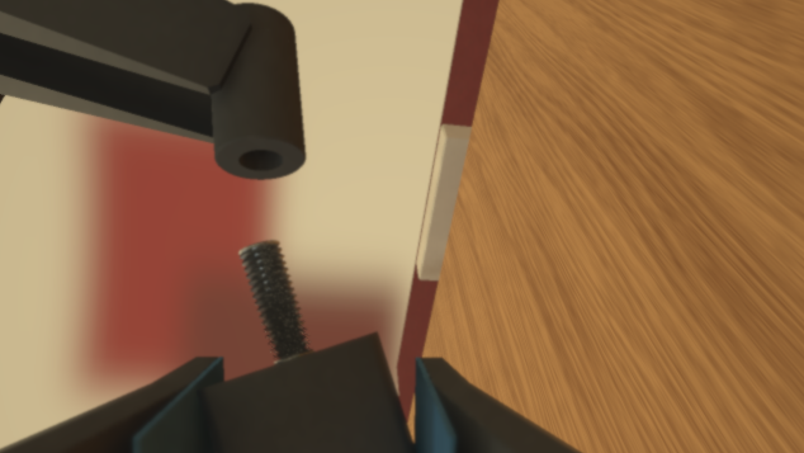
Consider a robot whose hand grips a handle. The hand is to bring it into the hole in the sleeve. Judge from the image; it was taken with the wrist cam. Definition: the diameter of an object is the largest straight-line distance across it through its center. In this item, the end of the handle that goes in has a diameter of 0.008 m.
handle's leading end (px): (259, 246)
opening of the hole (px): (261, 160)
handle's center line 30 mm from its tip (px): (308, 403)
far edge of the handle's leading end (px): (258, 251)
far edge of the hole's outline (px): (261, 170)
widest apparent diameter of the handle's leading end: 42 px
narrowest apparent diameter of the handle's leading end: 9 px
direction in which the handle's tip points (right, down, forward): [-0.31, -0.95, 0.04]
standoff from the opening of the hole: 18 mm
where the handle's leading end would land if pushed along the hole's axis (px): (253, 158)
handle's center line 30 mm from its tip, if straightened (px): (269, 411)

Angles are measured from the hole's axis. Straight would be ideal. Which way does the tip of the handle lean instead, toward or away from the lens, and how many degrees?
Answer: Toward the lens, 7°

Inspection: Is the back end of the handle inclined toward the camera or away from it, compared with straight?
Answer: The back end is inclined 7° away from the camera.

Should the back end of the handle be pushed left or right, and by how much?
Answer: Left, 13°

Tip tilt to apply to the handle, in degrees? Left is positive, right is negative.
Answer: -13°

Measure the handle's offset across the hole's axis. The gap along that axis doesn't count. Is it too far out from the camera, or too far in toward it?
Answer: Too far in toward the camera, 1 mm.

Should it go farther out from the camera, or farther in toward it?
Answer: Farther out from the camera, 1 mm.
